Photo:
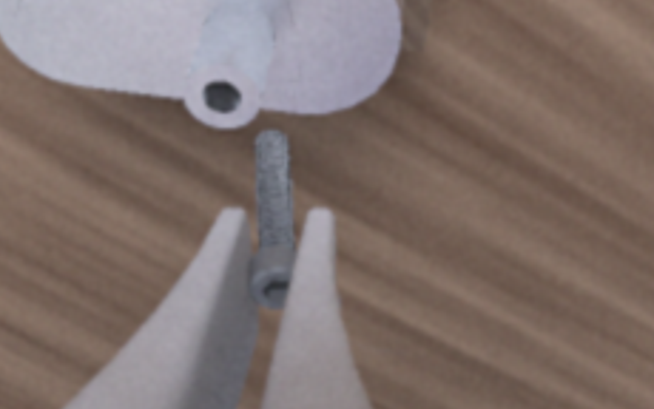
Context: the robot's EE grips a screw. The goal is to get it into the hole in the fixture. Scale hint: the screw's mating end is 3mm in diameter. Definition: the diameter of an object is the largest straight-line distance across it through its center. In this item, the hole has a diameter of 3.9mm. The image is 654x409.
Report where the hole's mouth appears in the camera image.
[221, 97]
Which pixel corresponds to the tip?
[271, 142]
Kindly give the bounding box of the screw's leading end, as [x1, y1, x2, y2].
[254, 129, 288, 155]
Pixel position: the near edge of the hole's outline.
[225, 81]
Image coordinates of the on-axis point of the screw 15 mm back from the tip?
[277, 262]
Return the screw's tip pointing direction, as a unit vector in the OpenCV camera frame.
[-0.17, -0.59, 0.79]
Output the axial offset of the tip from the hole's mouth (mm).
8.4 mm
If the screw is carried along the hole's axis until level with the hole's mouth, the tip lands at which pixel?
[283, 86]
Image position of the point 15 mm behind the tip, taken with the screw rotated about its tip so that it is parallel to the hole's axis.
[248, 262]
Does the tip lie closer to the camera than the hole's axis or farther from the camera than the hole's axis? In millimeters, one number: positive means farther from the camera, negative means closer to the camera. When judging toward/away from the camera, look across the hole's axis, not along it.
-2.9
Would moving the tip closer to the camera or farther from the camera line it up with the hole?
Farther
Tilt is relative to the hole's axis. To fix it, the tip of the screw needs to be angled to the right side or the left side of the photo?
It needs to be angled to the right side.
